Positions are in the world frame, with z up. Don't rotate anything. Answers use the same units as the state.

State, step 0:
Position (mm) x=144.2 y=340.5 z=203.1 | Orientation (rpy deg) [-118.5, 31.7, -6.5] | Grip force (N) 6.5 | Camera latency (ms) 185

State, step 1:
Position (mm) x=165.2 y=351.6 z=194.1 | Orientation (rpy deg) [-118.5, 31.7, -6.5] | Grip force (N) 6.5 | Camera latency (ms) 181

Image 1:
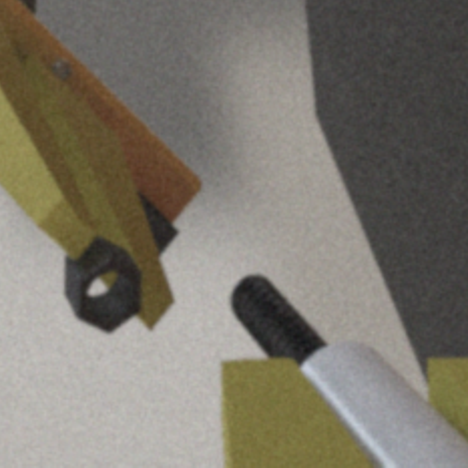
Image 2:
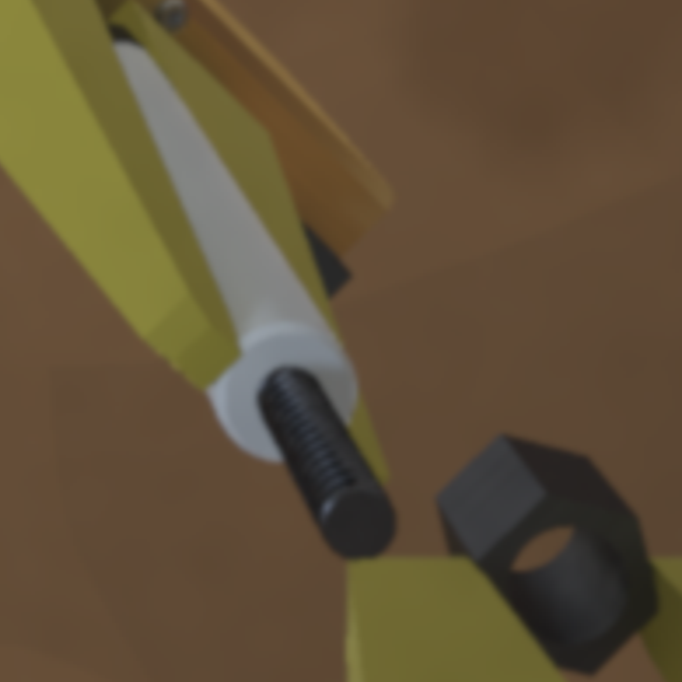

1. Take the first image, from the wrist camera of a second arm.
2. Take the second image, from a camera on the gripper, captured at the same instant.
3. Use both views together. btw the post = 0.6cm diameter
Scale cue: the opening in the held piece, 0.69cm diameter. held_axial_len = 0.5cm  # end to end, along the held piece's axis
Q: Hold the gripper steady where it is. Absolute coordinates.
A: x=165.2 y=351.6 z=194.1
